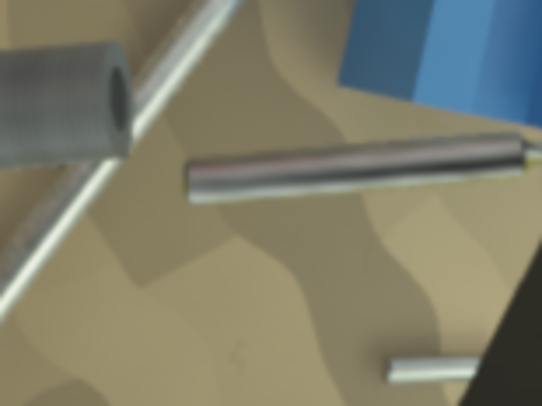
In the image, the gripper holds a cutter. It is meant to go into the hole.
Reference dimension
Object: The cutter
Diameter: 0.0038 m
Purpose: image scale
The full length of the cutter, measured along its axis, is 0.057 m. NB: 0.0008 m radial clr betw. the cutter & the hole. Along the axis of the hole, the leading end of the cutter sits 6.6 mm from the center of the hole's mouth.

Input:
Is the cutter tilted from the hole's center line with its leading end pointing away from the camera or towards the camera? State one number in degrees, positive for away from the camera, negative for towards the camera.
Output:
-6

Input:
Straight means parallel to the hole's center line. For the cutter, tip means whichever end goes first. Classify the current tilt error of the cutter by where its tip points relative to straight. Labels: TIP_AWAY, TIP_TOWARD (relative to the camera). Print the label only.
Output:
TIP_TOWARD

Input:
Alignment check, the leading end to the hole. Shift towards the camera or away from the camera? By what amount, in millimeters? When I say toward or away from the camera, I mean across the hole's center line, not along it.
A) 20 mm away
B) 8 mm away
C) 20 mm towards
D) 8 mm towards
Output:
B

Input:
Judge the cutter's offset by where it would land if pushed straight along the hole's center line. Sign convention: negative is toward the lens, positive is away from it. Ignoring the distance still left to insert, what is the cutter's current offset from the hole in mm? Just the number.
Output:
-8

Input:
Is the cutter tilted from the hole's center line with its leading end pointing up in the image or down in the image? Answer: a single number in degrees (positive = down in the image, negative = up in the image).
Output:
-1

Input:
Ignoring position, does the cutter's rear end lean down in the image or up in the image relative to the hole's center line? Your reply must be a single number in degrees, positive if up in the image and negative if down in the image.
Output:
-1
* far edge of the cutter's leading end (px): (188, 180)
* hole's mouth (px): (118, 99)
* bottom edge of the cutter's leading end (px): (186, 207)
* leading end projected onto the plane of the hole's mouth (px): (94, 190)
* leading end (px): (185, 182)

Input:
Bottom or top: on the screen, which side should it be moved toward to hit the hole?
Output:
top
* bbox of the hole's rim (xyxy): [109, 66, 127, 132]
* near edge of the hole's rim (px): (110, 98)
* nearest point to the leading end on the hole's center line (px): (201, 91)
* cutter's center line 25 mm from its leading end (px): (517, 155)
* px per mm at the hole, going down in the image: 12.4
